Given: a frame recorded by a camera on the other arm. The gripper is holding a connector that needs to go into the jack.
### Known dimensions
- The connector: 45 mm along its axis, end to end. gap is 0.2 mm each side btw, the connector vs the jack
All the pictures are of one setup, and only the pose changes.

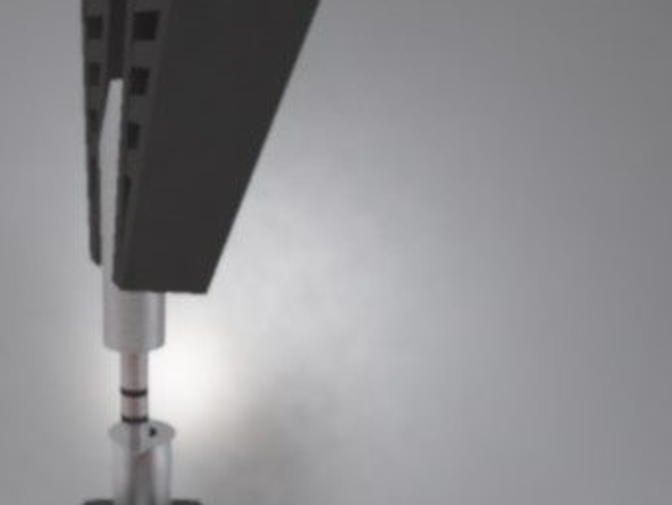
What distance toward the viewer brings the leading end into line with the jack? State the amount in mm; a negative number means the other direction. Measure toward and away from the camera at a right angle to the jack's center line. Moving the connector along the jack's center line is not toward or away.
-5.4

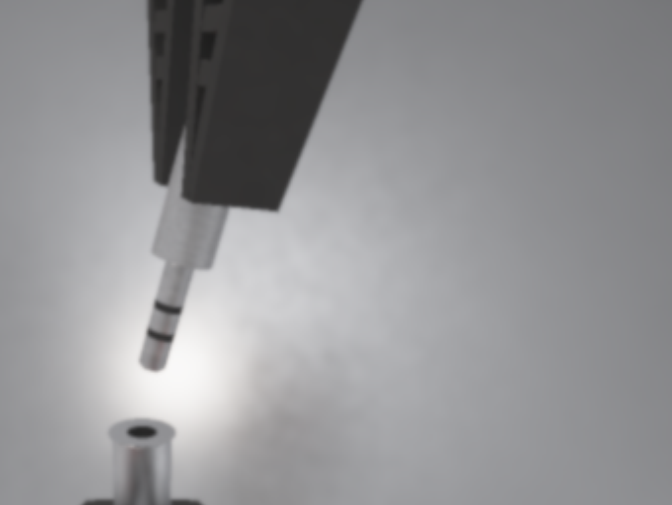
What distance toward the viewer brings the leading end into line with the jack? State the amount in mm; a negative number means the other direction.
-4.2
